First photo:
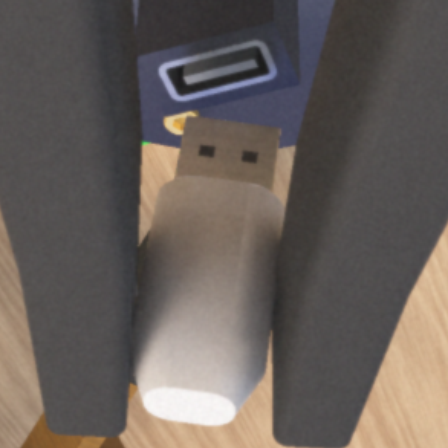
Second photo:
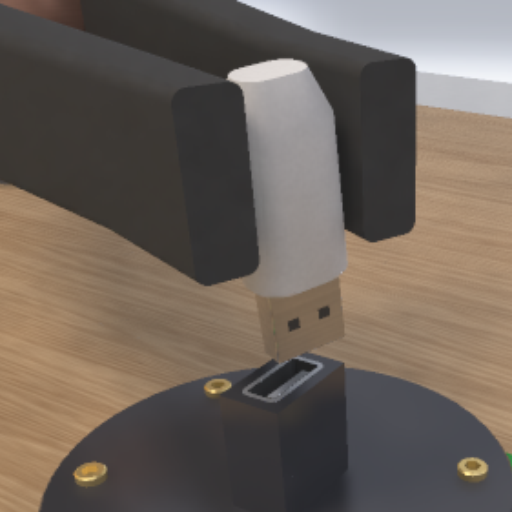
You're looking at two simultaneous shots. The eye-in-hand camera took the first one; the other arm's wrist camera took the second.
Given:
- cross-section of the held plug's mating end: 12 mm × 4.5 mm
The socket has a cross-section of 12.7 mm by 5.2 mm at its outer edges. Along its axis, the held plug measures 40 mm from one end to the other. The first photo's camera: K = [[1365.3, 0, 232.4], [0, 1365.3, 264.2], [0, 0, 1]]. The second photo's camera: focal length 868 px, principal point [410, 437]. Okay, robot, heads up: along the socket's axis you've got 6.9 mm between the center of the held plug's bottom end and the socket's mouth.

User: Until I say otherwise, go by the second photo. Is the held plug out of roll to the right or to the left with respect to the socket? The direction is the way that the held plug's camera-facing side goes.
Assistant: Left
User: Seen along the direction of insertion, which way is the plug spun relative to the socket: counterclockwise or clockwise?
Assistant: It's spun clockwise.
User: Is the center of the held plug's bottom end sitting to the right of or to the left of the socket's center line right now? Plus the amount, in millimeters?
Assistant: 3.8 mm right
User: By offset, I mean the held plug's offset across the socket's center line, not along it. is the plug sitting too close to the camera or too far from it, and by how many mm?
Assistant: too close to the camera, 2.2 mm
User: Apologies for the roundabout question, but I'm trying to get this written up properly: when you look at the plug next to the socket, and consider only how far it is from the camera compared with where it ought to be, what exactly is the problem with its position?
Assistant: It's too close to the camera
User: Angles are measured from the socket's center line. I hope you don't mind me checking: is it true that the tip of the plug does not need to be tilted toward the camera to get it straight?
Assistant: No
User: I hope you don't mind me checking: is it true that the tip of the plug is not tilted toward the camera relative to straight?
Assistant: Yes
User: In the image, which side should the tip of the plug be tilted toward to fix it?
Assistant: Left
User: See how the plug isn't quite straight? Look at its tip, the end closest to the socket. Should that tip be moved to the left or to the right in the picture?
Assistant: Left
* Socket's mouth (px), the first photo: [217, 71]
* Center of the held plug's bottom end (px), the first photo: [232, 132]
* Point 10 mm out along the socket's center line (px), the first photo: [216, 126]
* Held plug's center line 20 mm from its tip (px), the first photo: [212, 257]
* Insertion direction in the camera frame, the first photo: [0.01, -0.77, 0.64]
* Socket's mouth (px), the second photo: [283, 378]
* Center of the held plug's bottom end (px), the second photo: [305, 344]
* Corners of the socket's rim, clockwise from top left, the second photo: [246, 391], [293, 358], [319, 365], [273, 400]
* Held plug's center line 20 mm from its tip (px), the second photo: [289, 223]
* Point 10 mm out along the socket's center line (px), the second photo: [279, 321]
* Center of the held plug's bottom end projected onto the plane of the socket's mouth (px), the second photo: [308, 383]
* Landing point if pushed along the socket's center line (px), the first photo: [232, 94]
